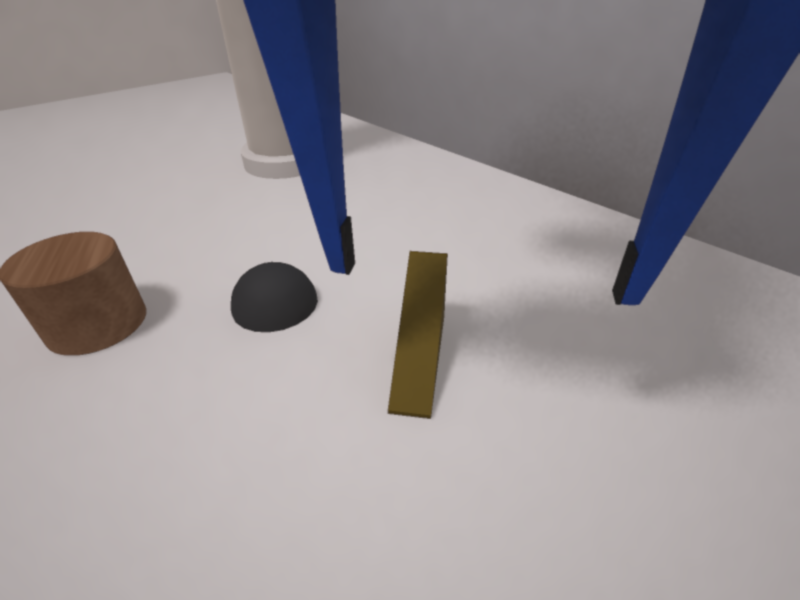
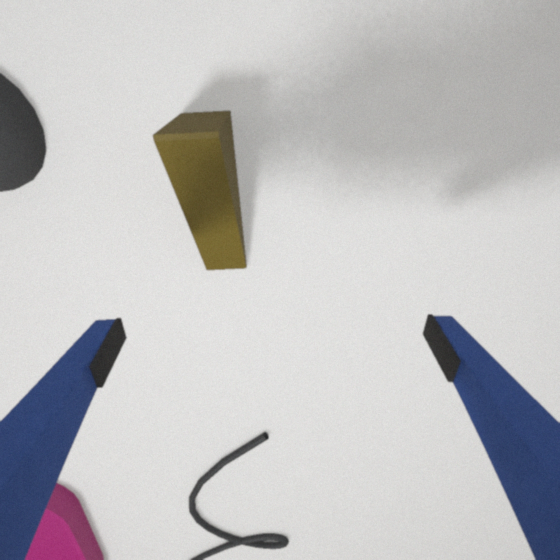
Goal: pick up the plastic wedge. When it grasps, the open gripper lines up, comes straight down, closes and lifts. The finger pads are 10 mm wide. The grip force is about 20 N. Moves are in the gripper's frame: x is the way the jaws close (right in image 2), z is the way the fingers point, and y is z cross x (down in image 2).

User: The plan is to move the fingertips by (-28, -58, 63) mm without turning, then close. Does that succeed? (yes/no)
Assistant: yes

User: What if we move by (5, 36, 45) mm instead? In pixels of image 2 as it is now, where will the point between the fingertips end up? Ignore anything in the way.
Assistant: (284, 324)

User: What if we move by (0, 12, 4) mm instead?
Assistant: (275, 341)

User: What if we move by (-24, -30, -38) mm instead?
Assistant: (174, 331)
